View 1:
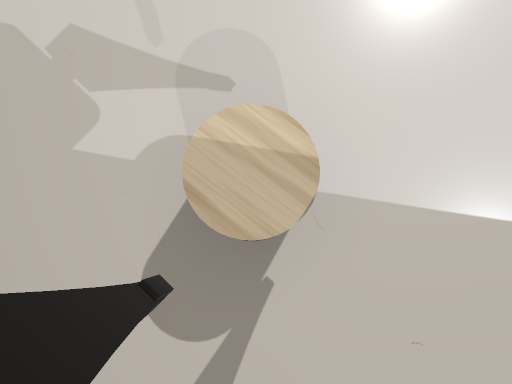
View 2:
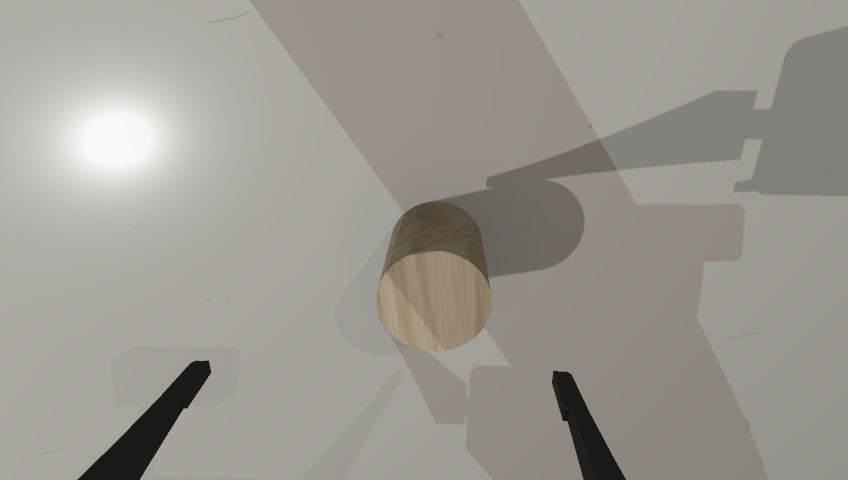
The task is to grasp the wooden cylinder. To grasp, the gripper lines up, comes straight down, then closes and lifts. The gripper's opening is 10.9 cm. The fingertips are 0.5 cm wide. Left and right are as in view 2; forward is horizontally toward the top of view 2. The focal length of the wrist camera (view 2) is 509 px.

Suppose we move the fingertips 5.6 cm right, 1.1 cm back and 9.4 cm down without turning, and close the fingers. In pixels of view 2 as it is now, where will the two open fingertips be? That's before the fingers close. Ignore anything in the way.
[405, 270] and [627, 275]

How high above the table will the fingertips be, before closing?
3.1 cm

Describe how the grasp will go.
A finger hits the wooden cylinder on the way in.
